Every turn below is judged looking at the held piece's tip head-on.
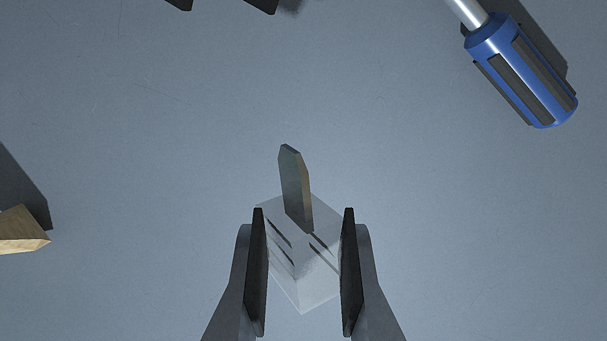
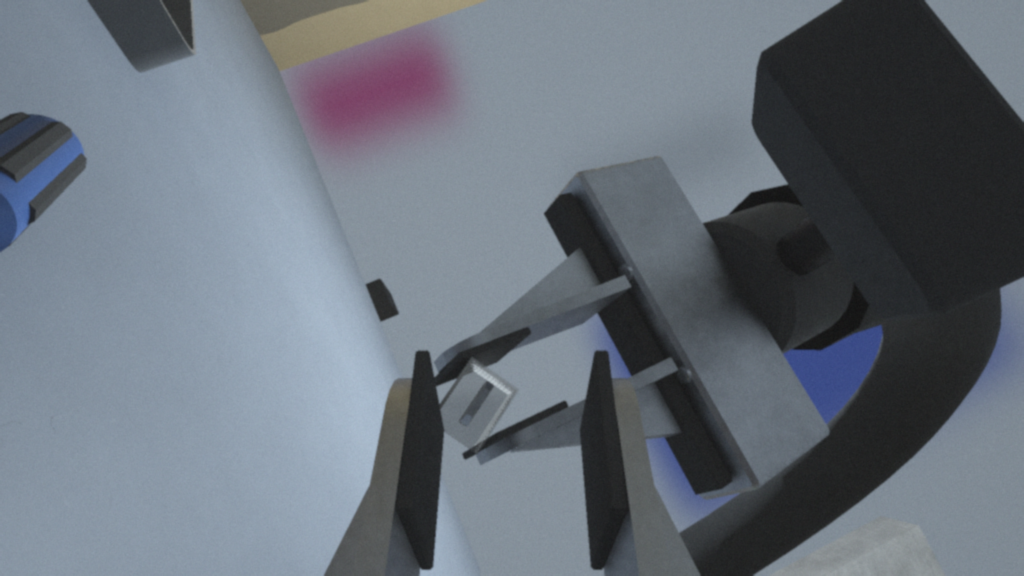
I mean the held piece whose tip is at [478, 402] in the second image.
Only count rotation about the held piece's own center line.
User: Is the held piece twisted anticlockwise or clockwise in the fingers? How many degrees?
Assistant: anticlockwise, 31 degrees
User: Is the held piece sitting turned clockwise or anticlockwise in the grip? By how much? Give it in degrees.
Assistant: anticlockwise, 31 degrees
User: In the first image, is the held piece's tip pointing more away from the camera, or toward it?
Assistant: toward
